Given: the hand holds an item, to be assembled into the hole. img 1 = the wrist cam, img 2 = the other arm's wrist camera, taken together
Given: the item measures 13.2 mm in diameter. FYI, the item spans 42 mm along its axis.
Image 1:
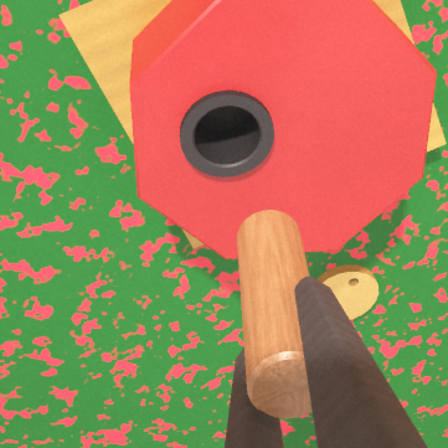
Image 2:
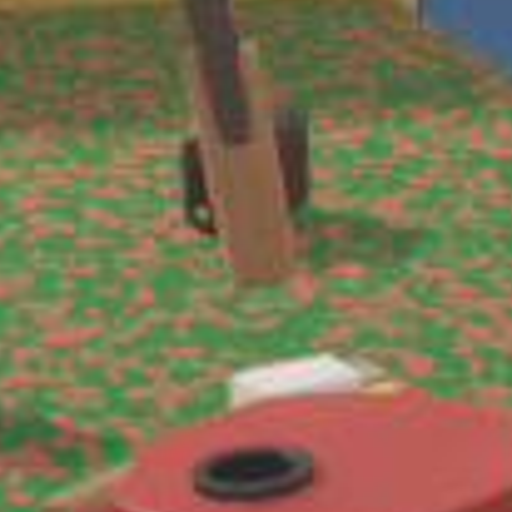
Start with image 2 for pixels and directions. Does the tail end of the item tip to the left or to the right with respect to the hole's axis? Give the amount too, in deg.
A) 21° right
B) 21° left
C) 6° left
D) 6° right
C

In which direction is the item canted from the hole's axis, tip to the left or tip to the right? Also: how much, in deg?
6° right

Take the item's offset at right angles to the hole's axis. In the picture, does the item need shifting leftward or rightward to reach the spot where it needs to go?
It needs shifting leftward.

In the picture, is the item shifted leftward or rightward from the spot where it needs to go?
It's shifted rightward.

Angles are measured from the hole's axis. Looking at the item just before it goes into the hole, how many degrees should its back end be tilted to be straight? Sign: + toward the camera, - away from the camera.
+2°
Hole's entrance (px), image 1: x=227, y=137
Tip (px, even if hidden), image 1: x=268, y=235
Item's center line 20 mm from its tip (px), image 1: x=277, y=296
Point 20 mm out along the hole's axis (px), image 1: x=235, y=181
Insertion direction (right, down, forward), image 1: [-0.15, -0.42, 0.89]
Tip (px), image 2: x=265, y=278
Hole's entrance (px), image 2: x=252, y=465
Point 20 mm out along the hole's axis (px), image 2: x=241, y=365
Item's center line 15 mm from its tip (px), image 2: x=248, y=199
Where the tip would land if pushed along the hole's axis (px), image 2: x=284, y=461
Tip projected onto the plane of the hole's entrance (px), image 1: x=248, y=147
